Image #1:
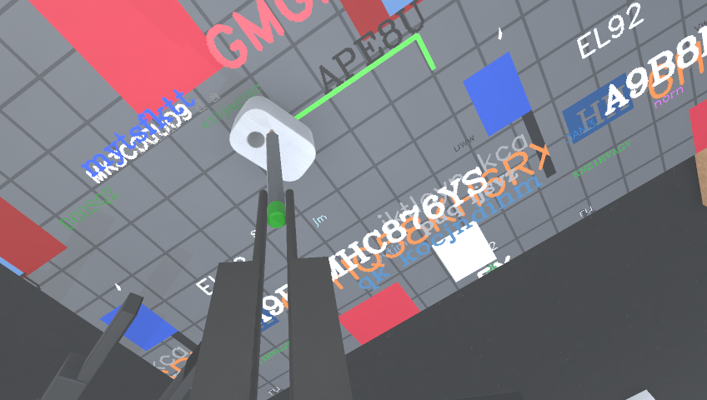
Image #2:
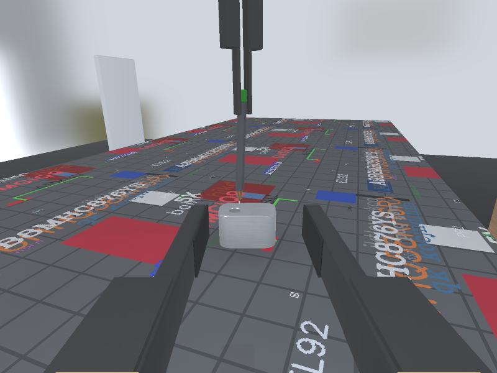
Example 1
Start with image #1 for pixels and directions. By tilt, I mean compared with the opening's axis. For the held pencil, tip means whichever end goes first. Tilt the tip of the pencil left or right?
Right
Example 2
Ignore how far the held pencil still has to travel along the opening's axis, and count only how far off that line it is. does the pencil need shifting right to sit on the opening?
no
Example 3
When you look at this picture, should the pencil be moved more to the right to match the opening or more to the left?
left
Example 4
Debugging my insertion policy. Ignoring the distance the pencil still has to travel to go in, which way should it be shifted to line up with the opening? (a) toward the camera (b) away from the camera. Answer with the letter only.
b
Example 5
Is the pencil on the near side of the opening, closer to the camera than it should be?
Yes
